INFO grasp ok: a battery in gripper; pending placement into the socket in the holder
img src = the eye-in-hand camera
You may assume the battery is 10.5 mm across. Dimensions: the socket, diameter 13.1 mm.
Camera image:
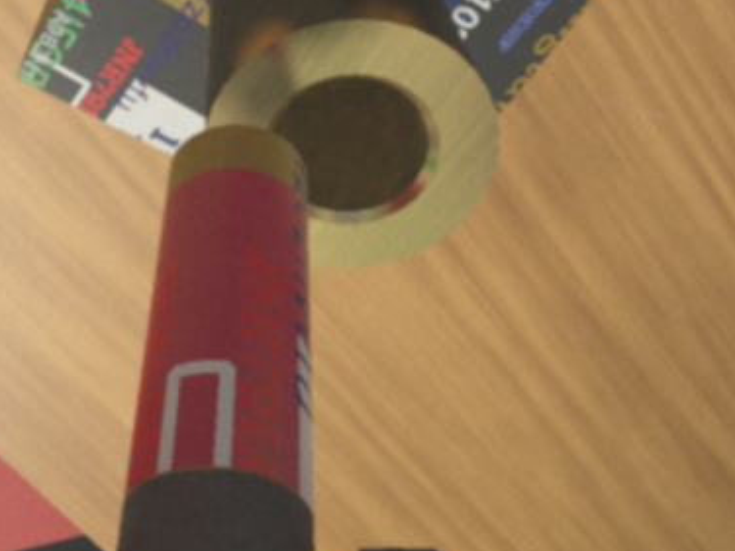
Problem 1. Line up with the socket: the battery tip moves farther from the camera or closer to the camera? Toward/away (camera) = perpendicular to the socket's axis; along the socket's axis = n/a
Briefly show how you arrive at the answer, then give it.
Tip at (238, 172), socket at (350, 152)
Gap along the axis ≈ 5.6 mm
Pushed straight in, it lands at (237, 132)
Its miss has a component of 31.6 px closer to the camera
Scale that way ≈ 10.43 px/mm
Offset = 31.6 / 10.43 = 3.0 mm
So: Farther

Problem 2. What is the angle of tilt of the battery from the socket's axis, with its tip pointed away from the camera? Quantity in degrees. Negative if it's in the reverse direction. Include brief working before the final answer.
If it were straight, the battery would be seen about 35° from end-on
It's seen about 45° from end-on
Its rear end leans 45 - 35 = 10° farther from the camera, so its tip points closer to the camera
So: -10

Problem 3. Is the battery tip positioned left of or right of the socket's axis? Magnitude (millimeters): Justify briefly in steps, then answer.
Tip at (238, 172), socket at (350, 152)
Gap along the axis ≈ 5.6 mm
Pushed straight in, it lands at (237, 132)
Its miss has a component of 110.4 px left
Scale that way ≈ 12.29 px/mm
Offset = 110.4 / 12.29 = 9.0 mm
So: Left, 9.0 mm

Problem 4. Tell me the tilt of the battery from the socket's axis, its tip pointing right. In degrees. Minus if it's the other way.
4
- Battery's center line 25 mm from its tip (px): (218, 500)
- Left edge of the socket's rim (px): (271, 160)
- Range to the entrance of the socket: 8.3 cm
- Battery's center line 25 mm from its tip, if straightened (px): (244, 446)
